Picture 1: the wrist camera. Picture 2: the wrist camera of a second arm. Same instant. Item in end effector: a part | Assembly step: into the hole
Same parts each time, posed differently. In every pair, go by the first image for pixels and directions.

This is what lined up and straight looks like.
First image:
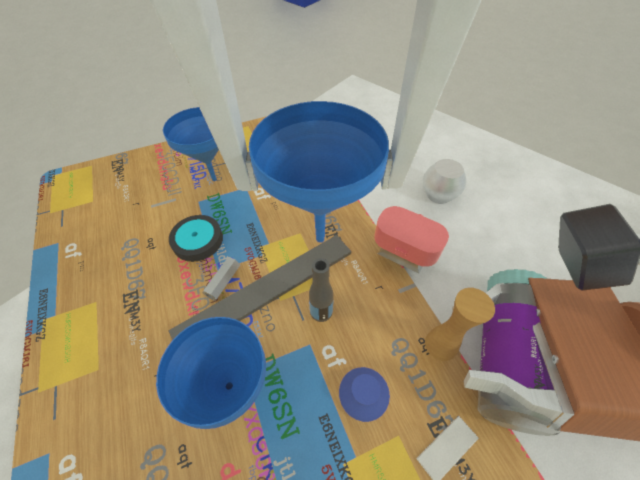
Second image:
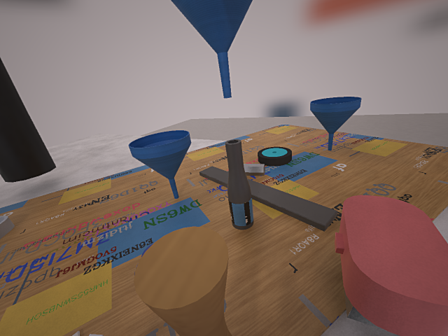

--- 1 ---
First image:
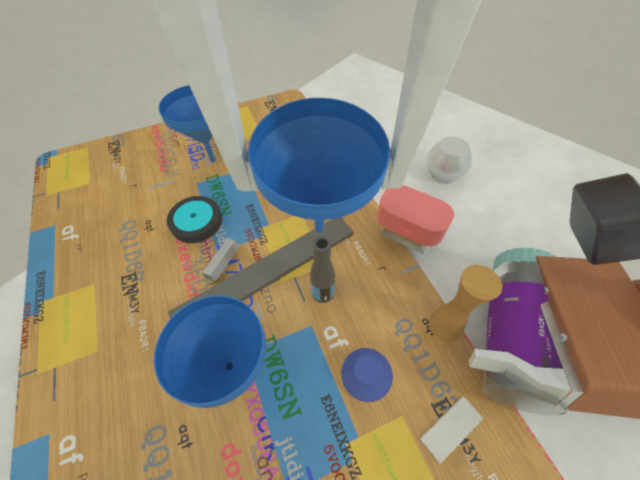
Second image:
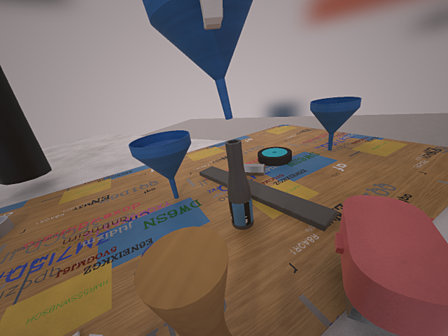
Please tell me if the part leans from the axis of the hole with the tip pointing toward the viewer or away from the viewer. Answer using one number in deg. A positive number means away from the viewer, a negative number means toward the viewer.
7

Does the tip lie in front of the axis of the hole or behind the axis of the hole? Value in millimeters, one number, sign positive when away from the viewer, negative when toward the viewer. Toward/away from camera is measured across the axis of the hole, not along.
-0.5

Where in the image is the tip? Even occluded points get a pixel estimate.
(319, 229)

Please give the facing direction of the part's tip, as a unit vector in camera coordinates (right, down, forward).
[0.00, 0.46, 0.89]
